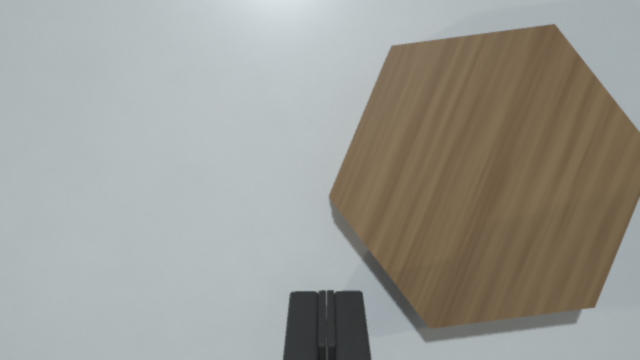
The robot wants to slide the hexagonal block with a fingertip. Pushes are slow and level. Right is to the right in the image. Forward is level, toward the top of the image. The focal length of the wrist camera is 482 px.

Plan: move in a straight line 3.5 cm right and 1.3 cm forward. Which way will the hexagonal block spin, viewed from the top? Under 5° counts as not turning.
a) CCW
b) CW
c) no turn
a
